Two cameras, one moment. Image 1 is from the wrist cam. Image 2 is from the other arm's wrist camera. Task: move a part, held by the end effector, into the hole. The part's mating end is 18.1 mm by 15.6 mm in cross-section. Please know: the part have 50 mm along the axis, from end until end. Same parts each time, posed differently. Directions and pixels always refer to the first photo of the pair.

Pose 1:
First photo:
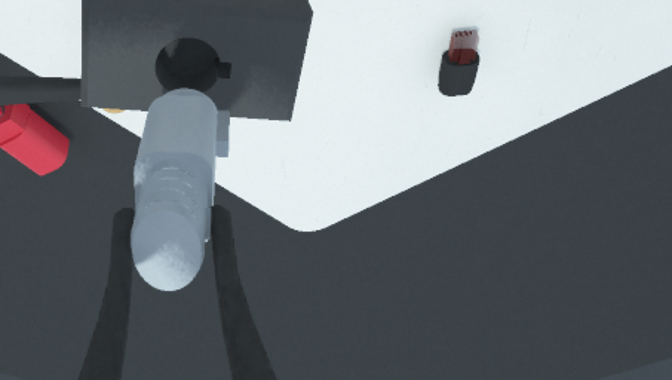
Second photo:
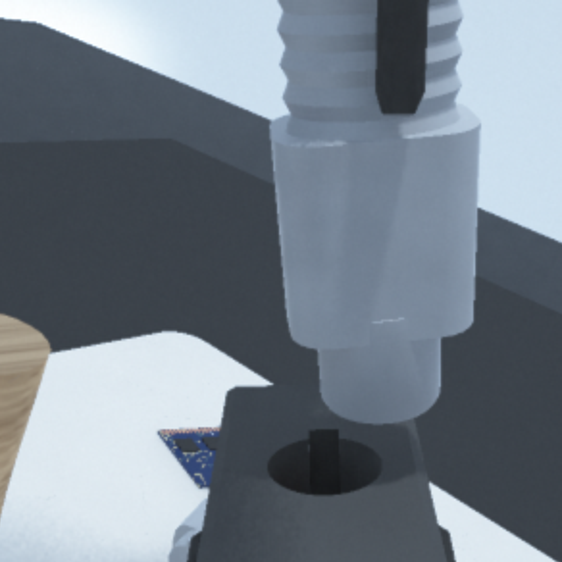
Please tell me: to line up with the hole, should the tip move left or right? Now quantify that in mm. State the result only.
0.9 mm right

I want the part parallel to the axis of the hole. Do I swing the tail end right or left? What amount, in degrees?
4.7 degrees right

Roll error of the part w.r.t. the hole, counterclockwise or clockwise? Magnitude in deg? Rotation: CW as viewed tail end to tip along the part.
5.7 degrees counterclockwise

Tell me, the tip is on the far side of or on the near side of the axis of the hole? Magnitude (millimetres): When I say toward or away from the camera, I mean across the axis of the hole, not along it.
7.4 mm to the far side

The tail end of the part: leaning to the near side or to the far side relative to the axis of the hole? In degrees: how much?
3.2 degrees to the near side

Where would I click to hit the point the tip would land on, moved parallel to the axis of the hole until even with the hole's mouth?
(184, 94)

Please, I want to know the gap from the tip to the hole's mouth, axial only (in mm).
10.6

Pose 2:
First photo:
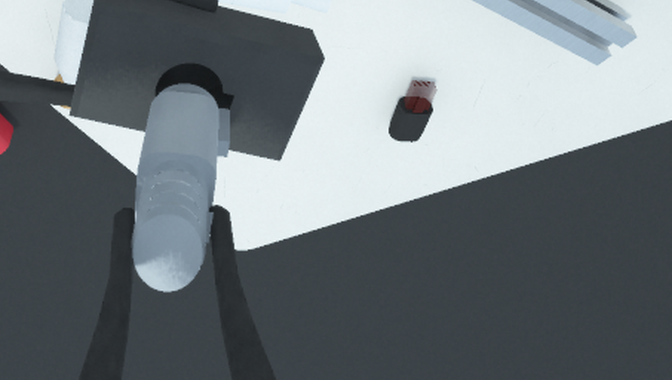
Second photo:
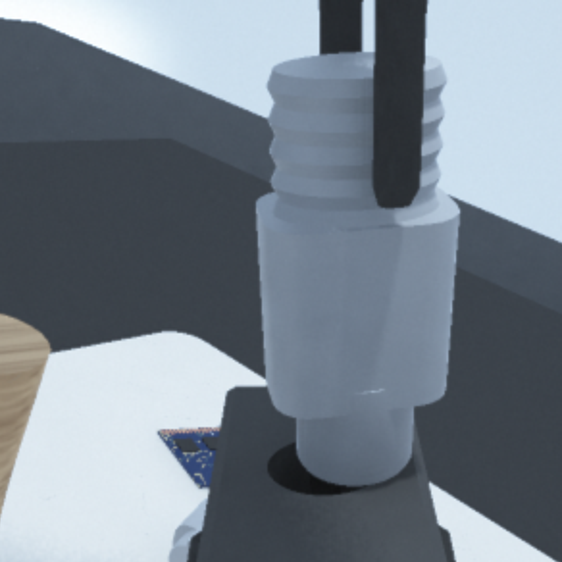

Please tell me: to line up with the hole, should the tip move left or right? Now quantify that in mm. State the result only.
1.2 mm right

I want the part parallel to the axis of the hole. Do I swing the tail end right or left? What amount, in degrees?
5.4 degrees right

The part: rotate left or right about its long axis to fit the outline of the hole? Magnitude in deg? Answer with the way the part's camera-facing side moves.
11.0 degrees right

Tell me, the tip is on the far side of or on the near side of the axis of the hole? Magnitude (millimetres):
3.8 mm to the far side

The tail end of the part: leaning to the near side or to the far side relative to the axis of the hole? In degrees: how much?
1.8 degrees to the near side

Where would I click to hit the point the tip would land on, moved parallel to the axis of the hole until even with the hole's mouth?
(185, 108)

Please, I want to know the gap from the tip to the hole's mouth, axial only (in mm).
1.7
